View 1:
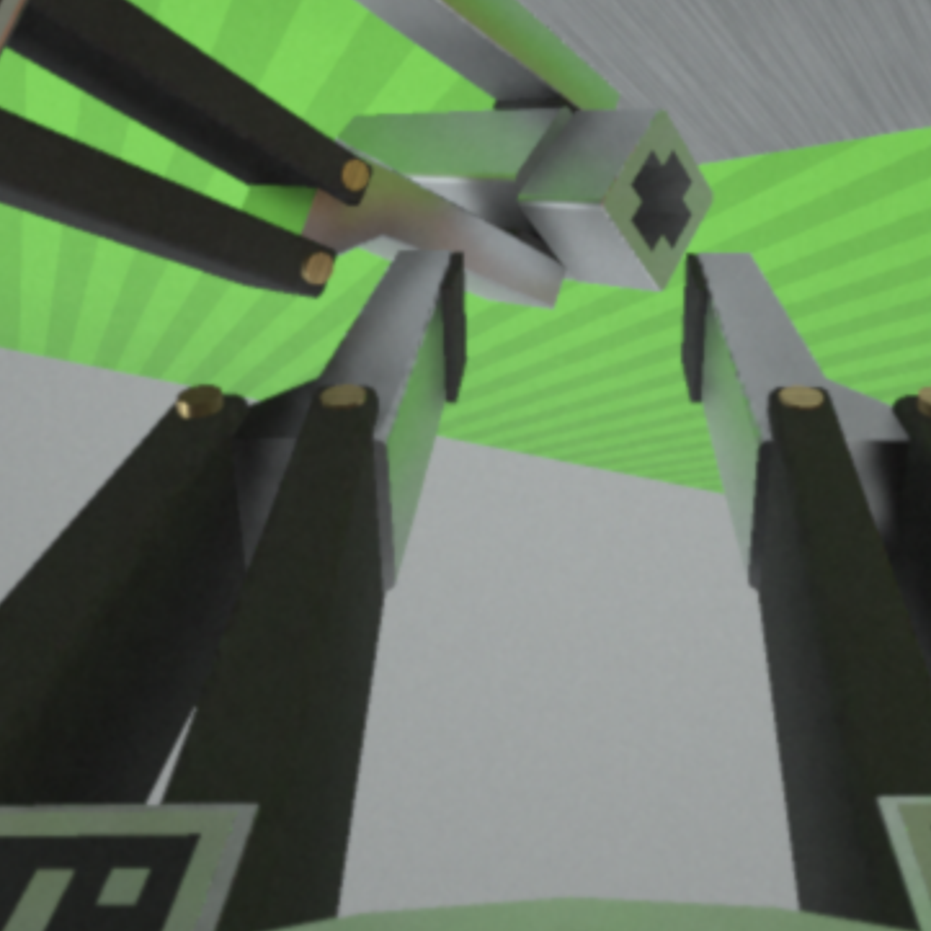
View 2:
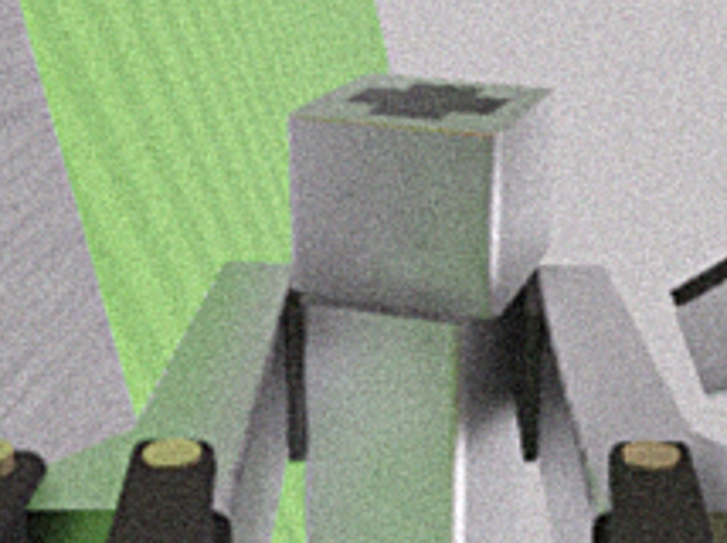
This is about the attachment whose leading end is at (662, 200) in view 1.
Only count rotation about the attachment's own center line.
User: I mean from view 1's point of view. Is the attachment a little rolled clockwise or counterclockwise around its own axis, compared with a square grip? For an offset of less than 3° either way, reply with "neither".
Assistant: clockwise
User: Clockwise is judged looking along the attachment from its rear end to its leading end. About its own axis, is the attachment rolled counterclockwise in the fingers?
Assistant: yes
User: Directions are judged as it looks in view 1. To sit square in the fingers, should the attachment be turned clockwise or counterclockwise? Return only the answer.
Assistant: counterclockwise
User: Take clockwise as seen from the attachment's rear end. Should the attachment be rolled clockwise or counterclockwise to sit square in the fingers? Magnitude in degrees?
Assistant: 20° clockwise
